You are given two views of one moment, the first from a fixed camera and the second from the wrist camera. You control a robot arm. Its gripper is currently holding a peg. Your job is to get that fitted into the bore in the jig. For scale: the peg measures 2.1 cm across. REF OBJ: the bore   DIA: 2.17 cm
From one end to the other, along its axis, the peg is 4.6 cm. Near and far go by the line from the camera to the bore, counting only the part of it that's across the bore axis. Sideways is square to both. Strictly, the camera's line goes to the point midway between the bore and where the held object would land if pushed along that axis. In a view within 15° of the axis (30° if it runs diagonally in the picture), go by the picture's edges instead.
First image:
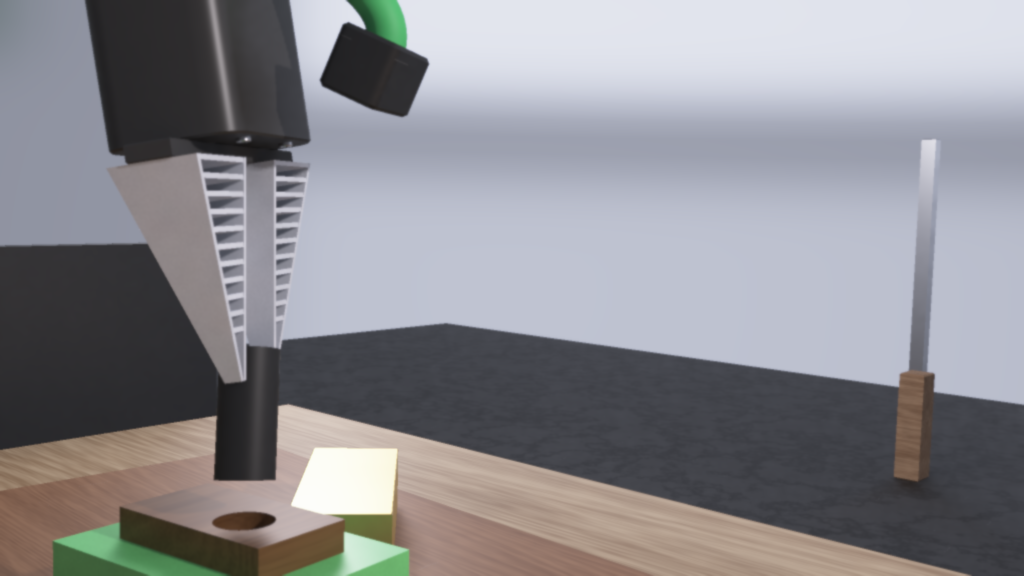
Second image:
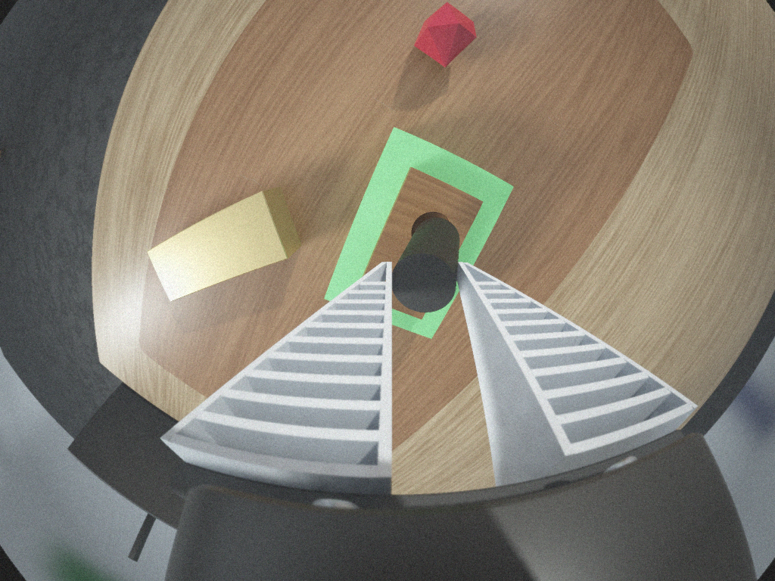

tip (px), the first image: (244,480)
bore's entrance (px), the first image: (244,520)
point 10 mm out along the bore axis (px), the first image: (244,492)
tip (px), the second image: (436,239)
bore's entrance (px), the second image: (432,232)
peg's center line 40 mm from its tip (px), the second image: (425,276)
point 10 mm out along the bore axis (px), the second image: (435,237)
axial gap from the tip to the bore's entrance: 14 mm
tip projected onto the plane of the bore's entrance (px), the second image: (432,232)
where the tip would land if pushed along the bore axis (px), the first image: (244,520)

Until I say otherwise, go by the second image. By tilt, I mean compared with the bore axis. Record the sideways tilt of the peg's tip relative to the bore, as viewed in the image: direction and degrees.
Right, 14°

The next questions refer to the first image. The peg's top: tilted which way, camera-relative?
Away from the camera.
